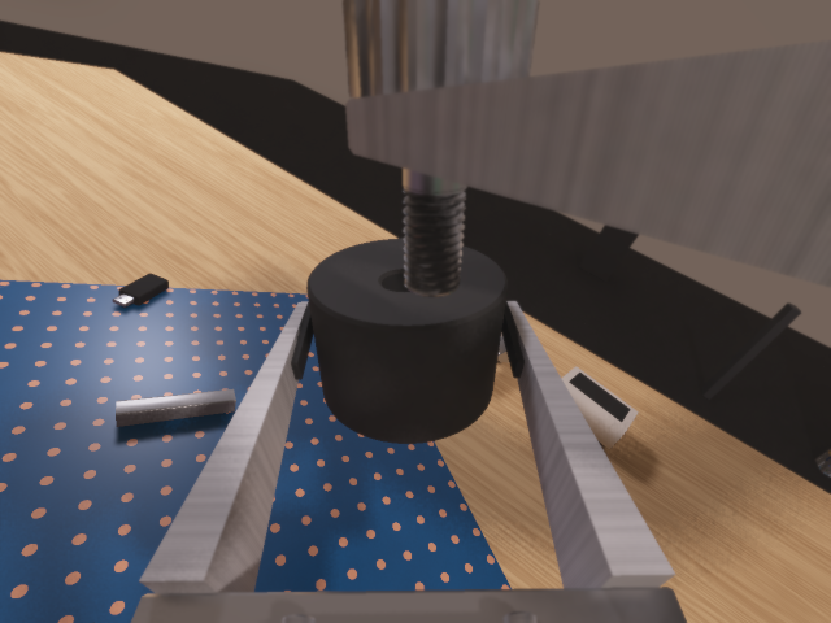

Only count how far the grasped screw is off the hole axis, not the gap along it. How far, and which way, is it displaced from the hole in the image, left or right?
7 mm right

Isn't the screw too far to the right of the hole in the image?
Yes

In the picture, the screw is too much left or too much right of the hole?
Too much right

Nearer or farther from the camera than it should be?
nearer

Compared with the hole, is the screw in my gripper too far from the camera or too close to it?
It's too close to the camera.

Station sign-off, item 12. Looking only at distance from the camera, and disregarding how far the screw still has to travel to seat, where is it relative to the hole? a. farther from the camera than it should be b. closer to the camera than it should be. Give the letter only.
b
